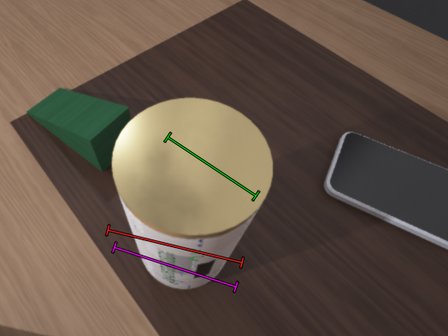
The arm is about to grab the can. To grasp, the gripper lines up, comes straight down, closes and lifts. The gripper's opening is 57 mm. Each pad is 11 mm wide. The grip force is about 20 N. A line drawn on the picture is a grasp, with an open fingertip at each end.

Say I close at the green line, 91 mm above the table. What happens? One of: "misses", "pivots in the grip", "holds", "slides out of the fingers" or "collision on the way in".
collision on the way in
